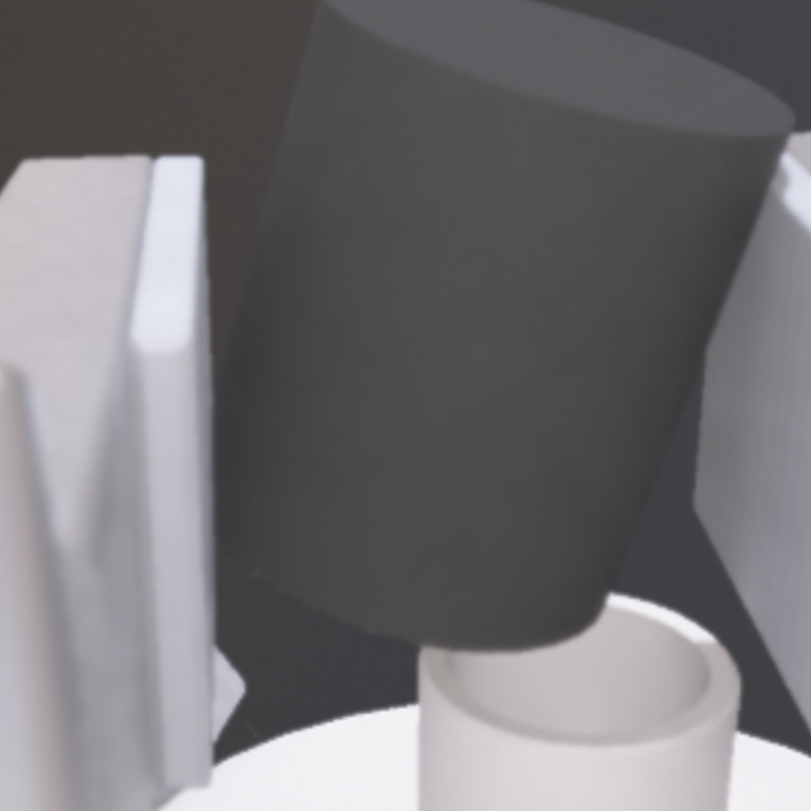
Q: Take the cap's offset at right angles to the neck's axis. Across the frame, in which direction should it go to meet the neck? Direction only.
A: right
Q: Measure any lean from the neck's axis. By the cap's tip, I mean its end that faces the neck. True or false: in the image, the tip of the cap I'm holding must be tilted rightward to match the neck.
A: True
